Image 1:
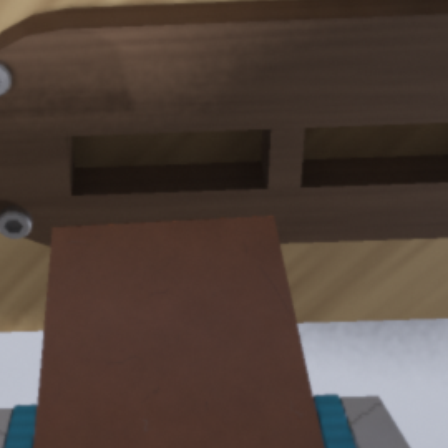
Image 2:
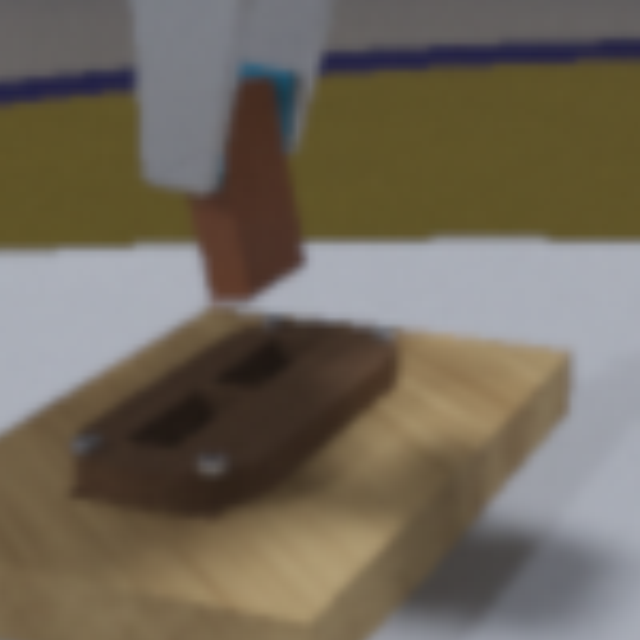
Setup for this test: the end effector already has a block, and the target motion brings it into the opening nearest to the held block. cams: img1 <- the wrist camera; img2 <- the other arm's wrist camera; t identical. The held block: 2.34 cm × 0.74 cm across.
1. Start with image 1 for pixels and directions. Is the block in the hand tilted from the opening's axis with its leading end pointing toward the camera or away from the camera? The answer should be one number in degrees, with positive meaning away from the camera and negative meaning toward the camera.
-10
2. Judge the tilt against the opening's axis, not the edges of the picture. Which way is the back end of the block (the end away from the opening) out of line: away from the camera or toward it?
Away from the camera
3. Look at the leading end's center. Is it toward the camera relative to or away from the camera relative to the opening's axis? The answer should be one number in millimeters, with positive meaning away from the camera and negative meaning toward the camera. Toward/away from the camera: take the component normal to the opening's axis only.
1.1
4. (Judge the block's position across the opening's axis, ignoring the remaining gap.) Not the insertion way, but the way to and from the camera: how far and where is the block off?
1.1 mm too far from the camera
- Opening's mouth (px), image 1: (168, 163)
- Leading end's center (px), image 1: (163, 242)
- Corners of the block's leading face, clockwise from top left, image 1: (52, 225), (273, 214), (269, 258), (60, 269)
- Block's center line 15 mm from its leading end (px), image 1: (171, 370)
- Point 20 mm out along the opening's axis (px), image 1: (176, 278)
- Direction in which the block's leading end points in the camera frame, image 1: [-0.02, -0.61, 0.79]
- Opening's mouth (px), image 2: (265, 362)
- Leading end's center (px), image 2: (260, 285)
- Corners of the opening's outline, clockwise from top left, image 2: (209, 381), (273, 338), (319, 344), (257, 388)
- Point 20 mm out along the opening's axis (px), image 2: (262, 249)
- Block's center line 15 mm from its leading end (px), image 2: (243, 199)
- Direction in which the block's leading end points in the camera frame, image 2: [0.19, 0.88, 0.43]
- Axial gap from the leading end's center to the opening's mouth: 13.3 mm
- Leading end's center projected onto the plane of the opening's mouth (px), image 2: (262, 359)
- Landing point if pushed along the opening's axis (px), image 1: (160, 171)
